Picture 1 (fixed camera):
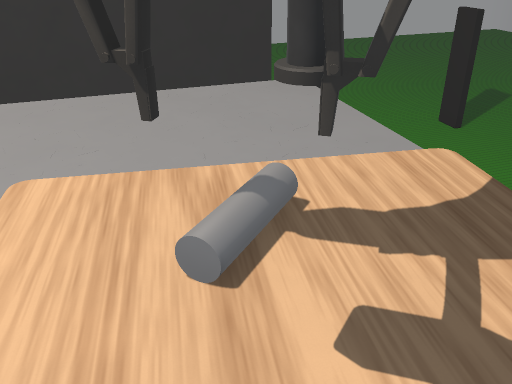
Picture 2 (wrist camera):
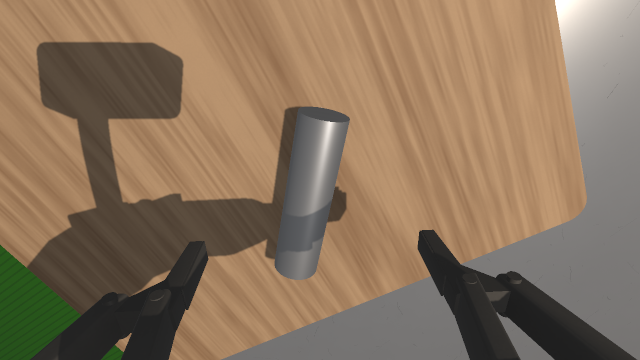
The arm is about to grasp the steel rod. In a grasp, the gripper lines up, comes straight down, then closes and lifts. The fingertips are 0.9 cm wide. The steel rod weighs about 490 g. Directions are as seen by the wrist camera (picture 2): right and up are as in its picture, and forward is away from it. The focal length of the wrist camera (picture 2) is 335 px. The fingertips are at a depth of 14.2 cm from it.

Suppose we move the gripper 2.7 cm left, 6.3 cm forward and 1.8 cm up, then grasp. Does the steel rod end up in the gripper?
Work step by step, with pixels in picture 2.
Open fingertips: [196, 198] and [344, 191]
Their height above the table: 0.8 cm
Way in: clear.
The fingers overlap it by 2.1 cm from their tips.
Width at the pads: 2.9 cm
Once gripped, the pads press on it about 10° from head-on.
Weight: about 490 g
Center of mass: [308, 197], 0.1 cm horizontally from the middle of where it's gripped
The pads can hold that.
Answer: Yes.

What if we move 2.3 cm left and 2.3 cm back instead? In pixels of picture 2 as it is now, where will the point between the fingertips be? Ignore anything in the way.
[246, 257]

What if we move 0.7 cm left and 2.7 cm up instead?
[296, 182]

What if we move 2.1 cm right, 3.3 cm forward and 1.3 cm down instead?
[354, 258]

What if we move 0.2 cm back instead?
[313, 245]
